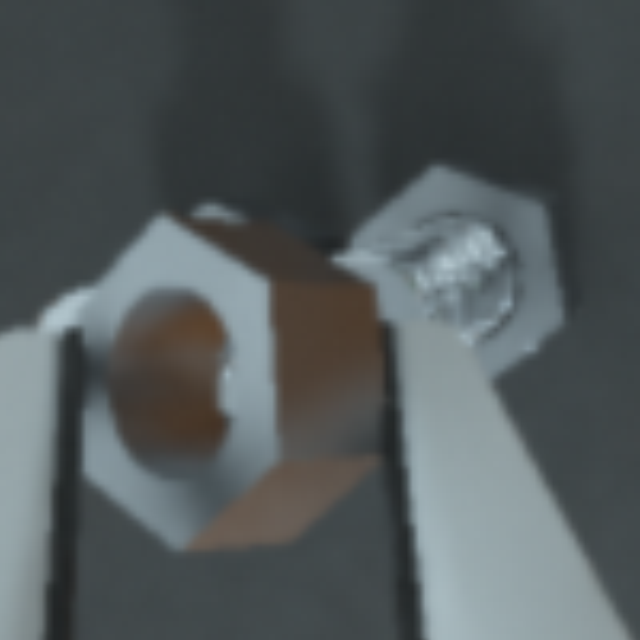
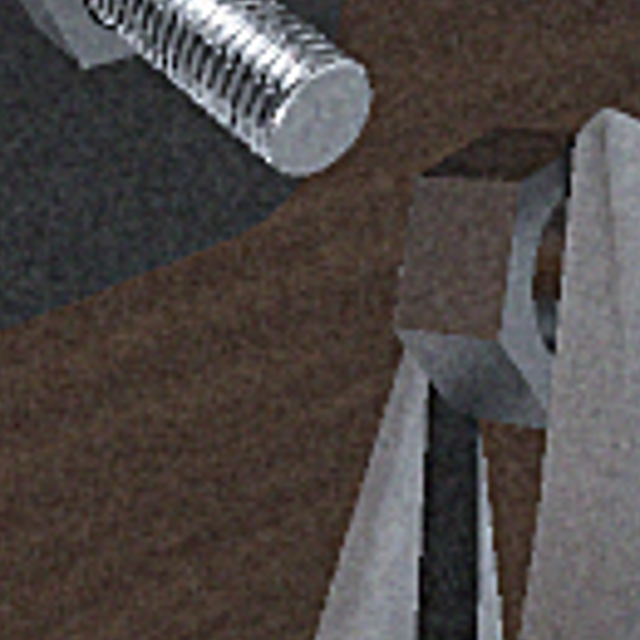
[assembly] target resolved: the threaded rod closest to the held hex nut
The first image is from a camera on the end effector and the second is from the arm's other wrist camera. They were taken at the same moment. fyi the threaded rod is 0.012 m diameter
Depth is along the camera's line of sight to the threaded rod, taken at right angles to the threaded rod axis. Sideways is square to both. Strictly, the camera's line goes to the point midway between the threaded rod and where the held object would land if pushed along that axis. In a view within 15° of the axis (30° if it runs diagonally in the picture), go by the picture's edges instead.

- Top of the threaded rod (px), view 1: (358, 325)
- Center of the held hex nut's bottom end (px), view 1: (283, 381)
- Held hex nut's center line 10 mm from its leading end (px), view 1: (171, 382)
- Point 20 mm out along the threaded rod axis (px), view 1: (271, 365)
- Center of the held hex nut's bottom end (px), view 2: (472, 265)
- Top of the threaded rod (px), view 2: (323, 120)
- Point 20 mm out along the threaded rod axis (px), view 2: (473, 240)
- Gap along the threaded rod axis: 21.3 mm
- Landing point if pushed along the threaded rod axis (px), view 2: (312, 135)
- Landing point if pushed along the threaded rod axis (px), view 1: (374, 336)
